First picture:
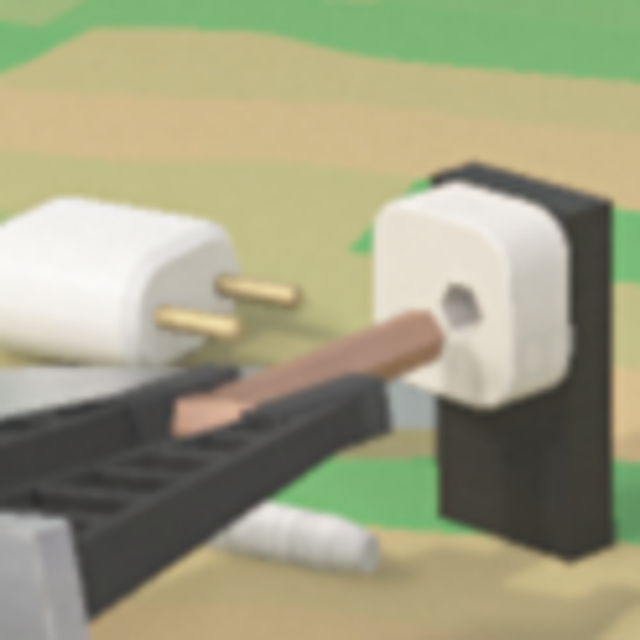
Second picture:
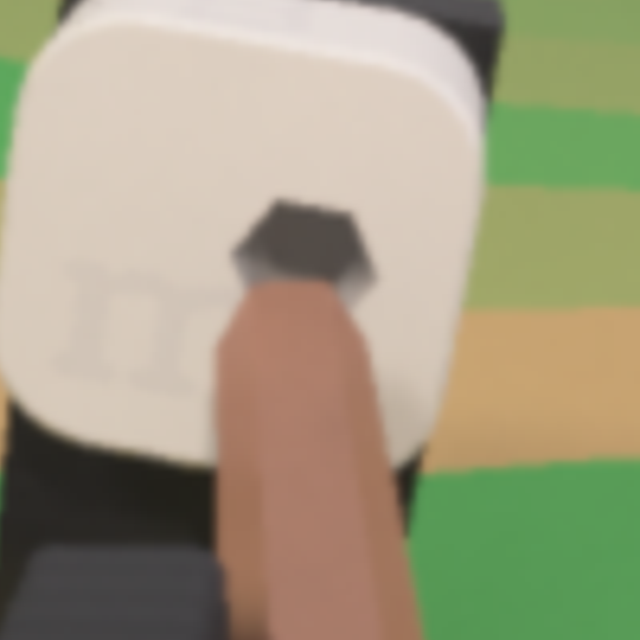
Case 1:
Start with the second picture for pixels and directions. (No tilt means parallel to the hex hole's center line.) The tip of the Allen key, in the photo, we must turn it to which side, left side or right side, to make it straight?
right

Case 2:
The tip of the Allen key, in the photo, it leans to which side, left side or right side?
left

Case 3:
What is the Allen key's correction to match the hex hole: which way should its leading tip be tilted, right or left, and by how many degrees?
Right, 7 degrees

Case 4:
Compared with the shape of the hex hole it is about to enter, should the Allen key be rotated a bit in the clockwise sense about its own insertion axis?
Yes

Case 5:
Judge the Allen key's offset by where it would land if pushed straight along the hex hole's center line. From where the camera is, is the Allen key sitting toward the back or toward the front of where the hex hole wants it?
back
